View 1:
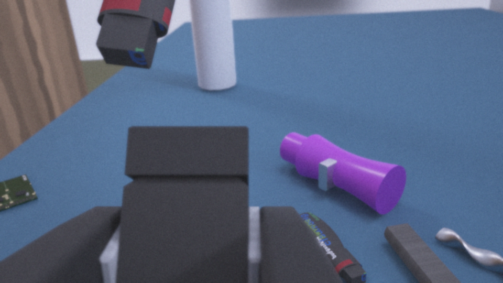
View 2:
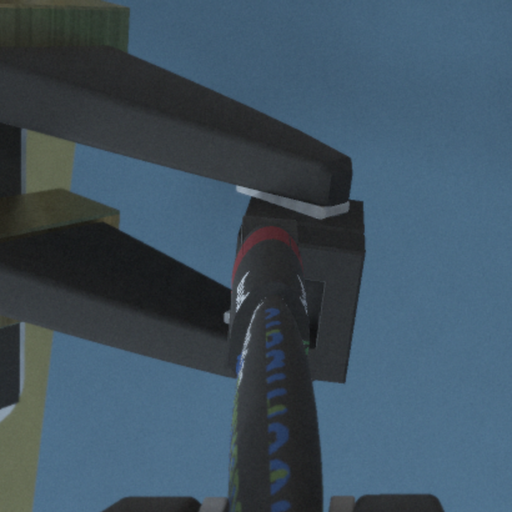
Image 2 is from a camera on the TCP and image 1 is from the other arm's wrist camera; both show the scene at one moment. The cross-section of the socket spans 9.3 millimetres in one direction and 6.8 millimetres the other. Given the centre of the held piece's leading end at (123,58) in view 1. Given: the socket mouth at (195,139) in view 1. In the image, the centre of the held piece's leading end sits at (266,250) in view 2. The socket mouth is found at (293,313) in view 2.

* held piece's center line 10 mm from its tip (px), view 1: (136,11)
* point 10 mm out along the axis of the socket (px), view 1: (197,85)
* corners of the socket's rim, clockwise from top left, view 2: (270,275), (324,282), (315,349), (262,343)
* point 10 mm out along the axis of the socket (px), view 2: (288,345)
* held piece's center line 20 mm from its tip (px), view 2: (269,347)
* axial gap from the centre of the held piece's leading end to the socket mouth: 13 mm
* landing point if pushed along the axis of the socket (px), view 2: (275,215)
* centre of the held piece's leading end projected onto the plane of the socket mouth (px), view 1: (116,133)
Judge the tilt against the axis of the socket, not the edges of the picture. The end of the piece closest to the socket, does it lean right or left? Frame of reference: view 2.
It leans left.
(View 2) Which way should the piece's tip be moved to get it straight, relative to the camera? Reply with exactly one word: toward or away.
away
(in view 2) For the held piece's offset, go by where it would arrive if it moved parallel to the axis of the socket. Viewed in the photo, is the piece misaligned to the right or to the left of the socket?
Left
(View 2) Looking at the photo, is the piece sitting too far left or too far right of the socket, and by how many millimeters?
Too far left, 4 mm
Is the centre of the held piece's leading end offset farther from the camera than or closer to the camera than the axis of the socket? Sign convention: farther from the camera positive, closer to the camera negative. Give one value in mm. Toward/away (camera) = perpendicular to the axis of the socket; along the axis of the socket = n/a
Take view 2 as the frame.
-12
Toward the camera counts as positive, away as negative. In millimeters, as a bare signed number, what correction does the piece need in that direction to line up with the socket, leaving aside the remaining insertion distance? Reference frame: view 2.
-12
